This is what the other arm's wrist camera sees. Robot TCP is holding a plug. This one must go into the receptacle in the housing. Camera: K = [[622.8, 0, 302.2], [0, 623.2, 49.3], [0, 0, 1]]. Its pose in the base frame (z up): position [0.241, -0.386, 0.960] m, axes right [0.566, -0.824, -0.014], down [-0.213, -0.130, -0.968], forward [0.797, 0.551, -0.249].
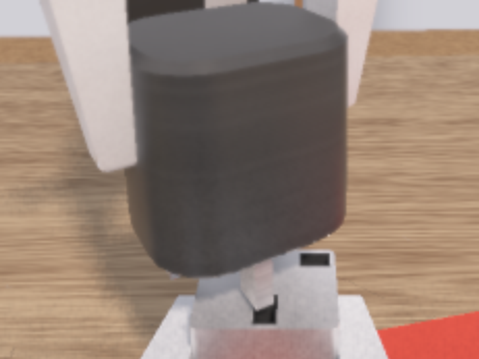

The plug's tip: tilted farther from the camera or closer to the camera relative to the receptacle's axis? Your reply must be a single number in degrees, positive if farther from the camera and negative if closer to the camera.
-1
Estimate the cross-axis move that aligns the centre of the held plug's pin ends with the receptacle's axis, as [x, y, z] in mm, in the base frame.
[3.2, -4.8, -0.1]
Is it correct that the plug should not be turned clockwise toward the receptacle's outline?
No
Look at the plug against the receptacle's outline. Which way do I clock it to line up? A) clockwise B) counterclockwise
A
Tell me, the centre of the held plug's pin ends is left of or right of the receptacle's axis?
left
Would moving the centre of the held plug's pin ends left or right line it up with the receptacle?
right
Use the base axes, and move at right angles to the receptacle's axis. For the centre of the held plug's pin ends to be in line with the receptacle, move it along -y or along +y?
-y
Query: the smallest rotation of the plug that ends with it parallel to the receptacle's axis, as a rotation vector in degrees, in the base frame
[1, 0, 0]
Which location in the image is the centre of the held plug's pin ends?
[241, 278]
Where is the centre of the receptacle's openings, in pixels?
[267, 285]
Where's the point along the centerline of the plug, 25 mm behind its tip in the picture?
[237, 181]
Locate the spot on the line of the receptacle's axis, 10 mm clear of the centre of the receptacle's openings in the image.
[266, 248]
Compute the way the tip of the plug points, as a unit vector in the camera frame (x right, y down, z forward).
[0.01, 0.95, 0.31]
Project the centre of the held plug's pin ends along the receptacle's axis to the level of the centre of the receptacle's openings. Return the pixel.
[242, 285]
